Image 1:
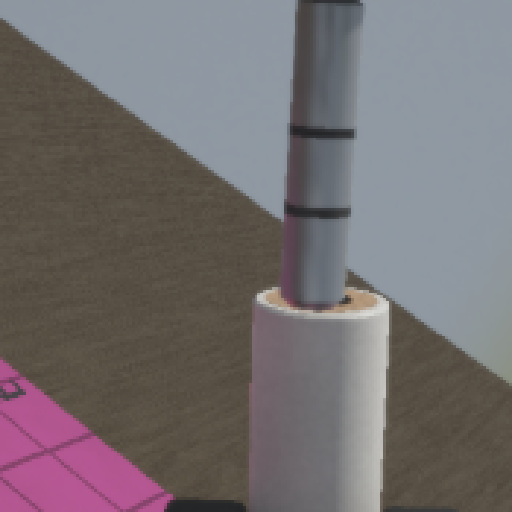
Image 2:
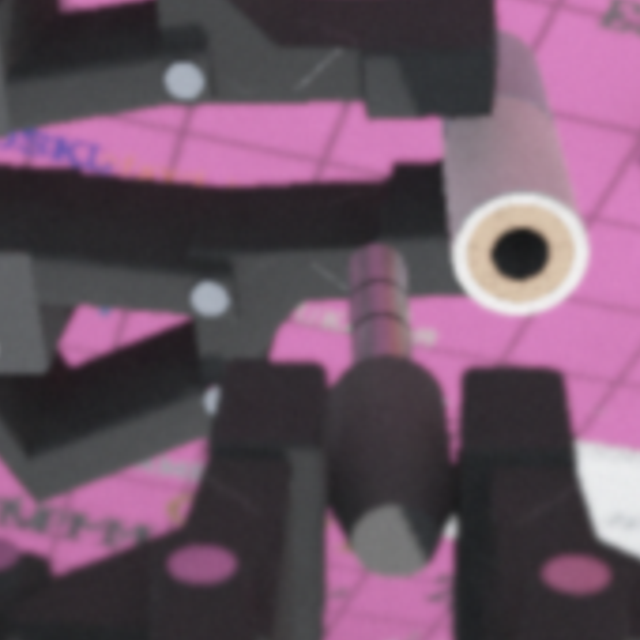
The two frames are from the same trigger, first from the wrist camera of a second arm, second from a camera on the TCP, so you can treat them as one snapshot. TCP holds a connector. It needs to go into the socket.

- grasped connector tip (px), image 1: (311, 306)
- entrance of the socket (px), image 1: (321, 299)
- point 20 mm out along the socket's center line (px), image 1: (328, 114)
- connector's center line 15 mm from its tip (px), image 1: (320, 151)
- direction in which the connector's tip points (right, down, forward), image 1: [-0.07, 0.98, 0.16]
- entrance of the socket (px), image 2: (520, 253)
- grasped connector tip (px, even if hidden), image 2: (376, 267)
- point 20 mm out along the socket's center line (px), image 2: (535, 336)
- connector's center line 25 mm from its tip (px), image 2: (384, 381)
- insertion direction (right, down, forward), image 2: [-0.04, -0.32, 0.95]
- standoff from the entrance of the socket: 3 mm
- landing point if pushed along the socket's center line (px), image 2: (375, 256)
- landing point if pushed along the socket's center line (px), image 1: (310, 335)

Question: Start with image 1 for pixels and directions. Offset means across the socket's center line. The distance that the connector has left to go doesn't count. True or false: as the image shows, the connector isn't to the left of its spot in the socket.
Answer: False

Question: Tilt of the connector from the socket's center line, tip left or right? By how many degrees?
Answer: 1° left

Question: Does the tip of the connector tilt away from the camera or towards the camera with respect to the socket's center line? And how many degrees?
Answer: 1° towards

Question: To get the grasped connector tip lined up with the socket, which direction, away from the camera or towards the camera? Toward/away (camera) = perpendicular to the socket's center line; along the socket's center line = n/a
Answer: away
